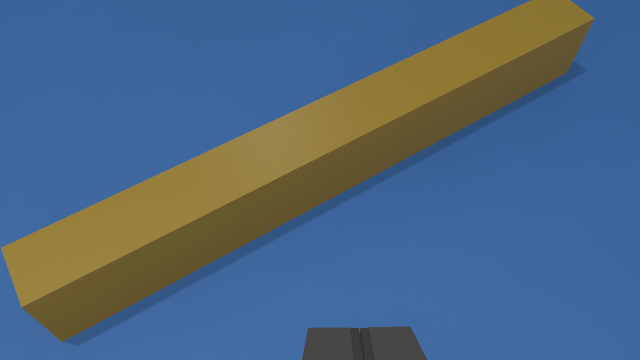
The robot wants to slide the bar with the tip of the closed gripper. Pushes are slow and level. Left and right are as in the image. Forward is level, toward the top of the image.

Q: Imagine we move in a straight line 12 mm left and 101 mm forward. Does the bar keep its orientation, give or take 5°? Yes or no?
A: No

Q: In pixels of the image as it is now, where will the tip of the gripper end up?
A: [310, 47]

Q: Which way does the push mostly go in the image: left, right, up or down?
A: up

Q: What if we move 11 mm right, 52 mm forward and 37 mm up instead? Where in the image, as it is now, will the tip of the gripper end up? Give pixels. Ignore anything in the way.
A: [409, 75]
